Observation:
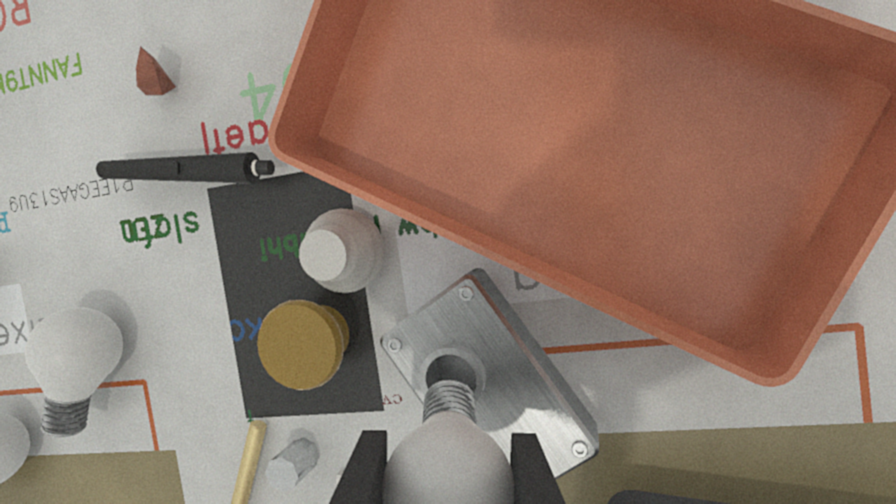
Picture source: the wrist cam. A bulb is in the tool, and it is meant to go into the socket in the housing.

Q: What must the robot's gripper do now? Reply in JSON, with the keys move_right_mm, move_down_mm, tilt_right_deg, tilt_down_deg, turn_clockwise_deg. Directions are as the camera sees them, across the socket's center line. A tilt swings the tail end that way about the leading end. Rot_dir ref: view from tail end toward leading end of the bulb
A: {"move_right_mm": -1.6, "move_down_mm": -3.9, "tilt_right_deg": -13, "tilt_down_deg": -15, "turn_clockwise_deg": 0}
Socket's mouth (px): [450, 380]
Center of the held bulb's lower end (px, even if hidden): [449, 400]
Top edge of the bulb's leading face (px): [449, 380]
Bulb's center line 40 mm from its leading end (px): [448, 495]
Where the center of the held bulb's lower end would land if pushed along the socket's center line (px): [455, 391]
